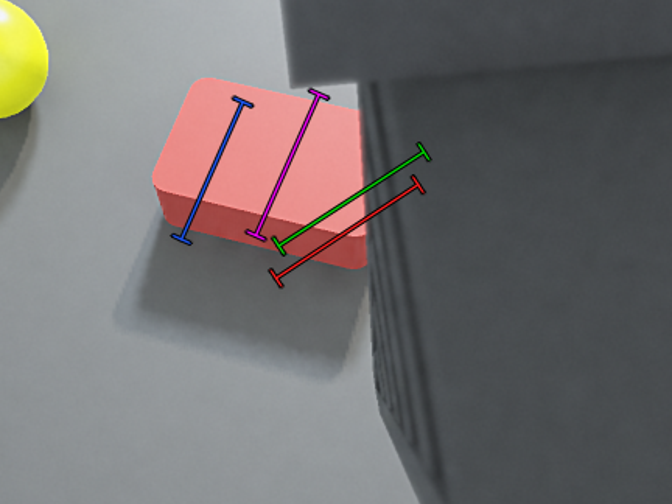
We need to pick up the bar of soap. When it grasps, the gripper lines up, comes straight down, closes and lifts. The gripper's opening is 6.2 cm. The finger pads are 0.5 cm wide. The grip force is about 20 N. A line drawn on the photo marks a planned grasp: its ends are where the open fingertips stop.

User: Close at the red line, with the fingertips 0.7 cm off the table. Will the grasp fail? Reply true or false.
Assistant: true
